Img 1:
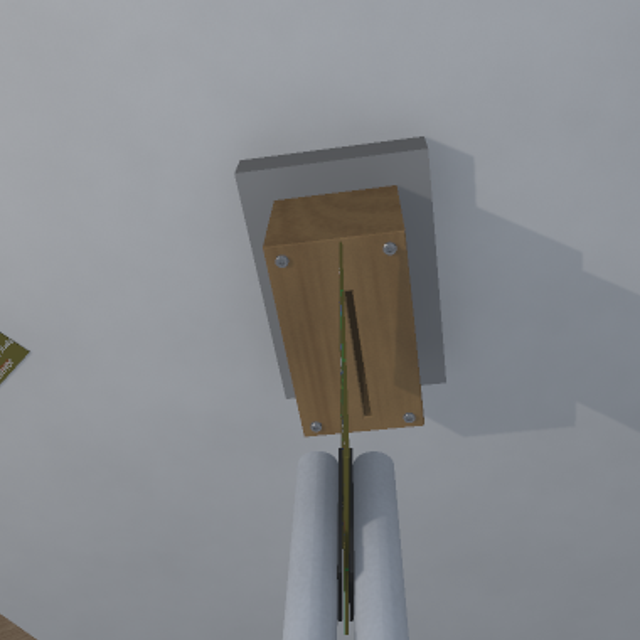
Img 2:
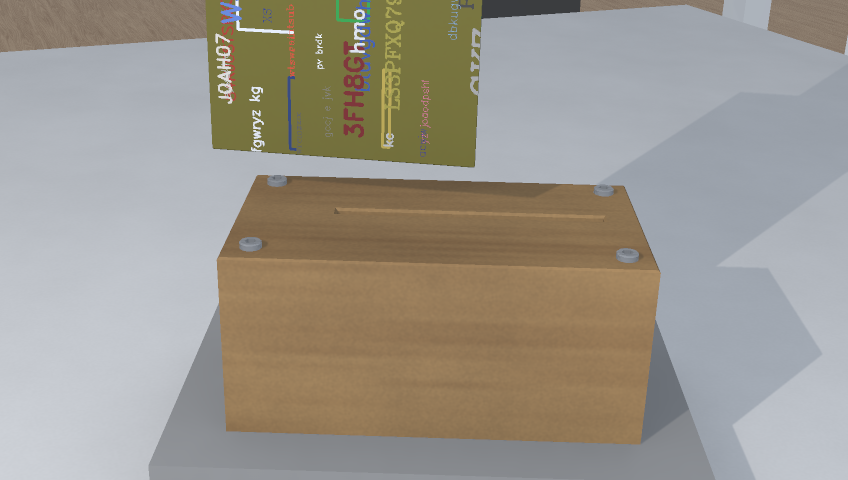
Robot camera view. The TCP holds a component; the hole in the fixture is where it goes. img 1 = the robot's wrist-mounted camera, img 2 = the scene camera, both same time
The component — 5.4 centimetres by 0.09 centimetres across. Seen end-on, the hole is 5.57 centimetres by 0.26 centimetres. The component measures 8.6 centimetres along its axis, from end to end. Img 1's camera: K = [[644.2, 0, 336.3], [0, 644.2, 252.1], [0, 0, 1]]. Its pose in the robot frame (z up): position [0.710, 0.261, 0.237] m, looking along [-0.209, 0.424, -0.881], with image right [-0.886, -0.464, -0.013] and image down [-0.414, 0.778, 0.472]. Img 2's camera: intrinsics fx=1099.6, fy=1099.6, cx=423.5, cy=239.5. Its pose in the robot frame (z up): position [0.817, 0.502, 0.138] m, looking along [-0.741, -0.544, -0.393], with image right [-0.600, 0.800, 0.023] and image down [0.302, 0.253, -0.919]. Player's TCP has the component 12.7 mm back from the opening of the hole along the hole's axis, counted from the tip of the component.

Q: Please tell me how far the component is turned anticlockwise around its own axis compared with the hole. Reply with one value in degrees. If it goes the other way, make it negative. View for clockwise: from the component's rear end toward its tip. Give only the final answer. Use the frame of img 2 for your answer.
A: -8

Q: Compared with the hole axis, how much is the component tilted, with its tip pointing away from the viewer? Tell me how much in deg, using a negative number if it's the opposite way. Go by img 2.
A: -1

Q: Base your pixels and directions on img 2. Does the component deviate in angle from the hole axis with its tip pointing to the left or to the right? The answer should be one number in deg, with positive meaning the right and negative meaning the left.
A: 0

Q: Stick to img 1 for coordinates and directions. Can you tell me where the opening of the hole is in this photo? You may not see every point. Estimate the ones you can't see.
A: (358, 357)

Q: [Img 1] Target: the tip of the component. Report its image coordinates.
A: (341, 316)

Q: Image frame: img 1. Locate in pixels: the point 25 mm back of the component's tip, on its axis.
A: (342, 365)

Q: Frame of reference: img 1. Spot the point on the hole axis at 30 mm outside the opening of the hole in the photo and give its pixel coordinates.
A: (360, 416)

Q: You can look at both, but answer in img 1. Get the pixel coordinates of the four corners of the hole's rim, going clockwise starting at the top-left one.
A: (344, 292), (352, 291), (371, 416), (364, 417)

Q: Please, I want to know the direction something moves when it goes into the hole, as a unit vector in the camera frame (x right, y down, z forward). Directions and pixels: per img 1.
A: [0.01, -0.47, 0.88]

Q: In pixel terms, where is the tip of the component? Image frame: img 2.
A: (341, 157)

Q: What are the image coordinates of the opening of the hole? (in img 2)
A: (470, 214)

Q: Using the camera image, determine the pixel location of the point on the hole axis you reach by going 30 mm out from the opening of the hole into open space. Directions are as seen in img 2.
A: (476, 74)

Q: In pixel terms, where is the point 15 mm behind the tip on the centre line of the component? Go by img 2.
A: (341, 84)

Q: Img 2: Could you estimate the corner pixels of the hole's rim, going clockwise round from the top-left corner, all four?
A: (337, 208), (603, 216), (605, 221), (336, 213)

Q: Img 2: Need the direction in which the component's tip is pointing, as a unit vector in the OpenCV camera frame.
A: [-0.03, 0.93, 0.37]

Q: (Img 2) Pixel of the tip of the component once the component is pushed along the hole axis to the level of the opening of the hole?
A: (342, 215)

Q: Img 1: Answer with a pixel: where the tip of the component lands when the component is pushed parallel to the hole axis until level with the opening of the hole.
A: (341, 295)

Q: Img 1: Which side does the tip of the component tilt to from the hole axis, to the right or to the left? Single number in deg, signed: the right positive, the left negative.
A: -1

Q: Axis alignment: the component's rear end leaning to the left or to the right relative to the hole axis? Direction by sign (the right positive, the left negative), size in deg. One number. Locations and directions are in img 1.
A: +1
